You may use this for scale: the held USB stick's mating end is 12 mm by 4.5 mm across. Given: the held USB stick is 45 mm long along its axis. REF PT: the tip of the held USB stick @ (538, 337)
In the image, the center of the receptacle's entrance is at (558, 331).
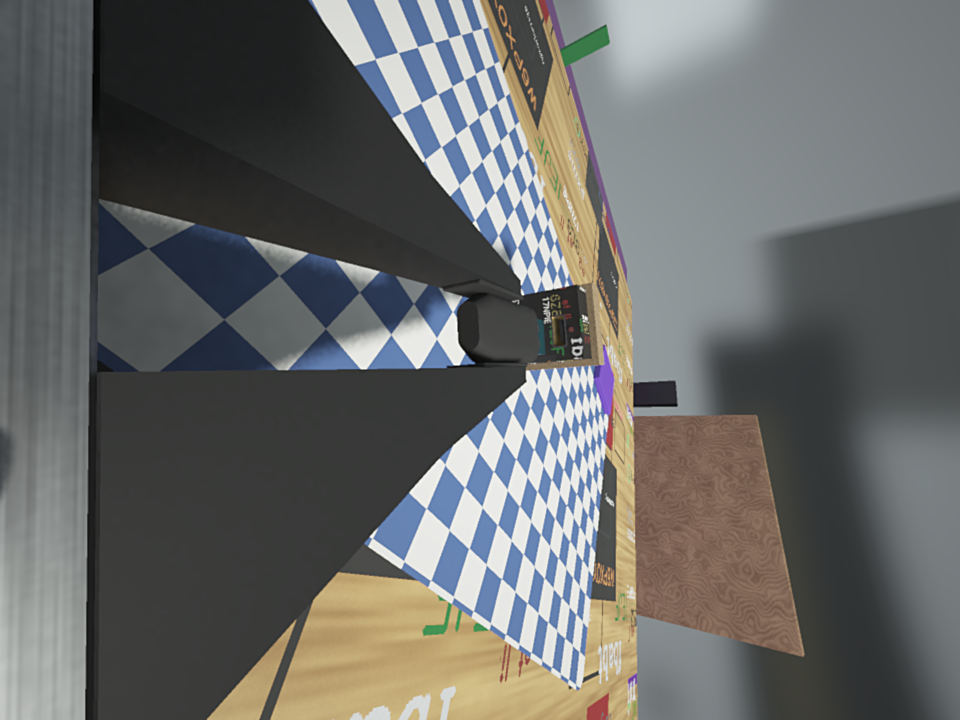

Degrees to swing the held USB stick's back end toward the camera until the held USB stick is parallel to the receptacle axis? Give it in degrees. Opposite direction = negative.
0

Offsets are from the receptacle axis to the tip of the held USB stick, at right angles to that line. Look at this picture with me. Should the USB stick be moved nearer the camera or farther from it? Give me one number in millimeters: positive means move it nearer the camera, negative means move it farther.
-2.2 mm

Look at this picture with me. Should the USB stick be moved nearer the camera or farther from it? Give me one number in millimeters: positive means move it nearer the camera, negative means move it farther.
-2.2 mm

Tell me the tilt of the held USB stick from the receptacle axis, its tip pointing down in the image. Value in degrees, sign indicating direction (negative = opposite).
0
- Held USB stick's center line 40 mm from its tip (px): (479, 328)
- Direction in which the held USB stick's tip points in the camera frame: [0.51, 0.02, 0.86]
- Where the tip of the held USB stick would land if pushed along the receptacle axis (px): (561, 341)
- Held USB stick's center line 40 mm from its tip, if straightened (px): (479, 328)
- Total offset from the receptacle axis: 4.6 mm
